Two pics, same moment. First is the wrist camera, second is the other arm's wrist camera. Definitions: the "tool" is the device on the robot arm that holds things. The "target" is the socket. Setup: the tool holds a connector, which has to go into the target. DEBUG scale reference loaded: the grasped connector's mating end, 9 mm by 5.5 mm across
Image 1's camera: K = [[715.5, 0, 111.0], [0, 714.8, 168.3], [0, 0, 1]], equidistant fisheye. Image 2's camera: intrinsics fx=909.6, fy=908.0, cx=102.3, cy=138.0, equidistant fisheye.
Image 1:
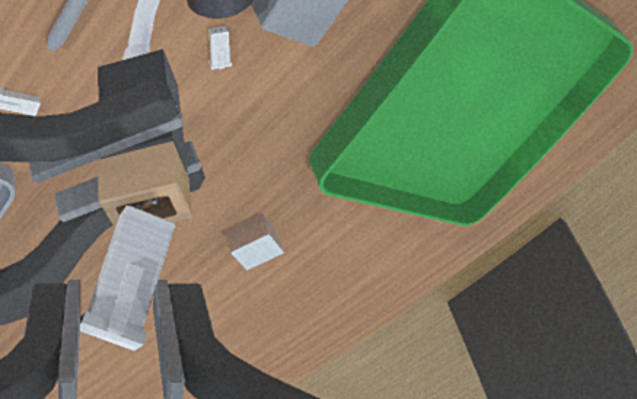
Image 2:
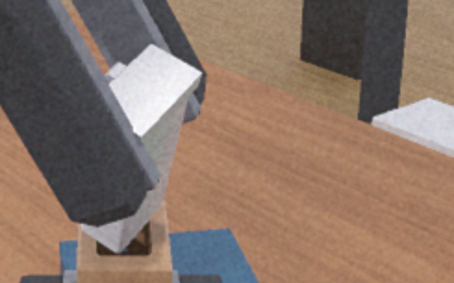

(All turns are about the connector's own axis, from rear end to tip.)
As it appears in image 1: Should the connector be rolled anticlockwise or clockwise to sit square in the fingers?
anticlockwise
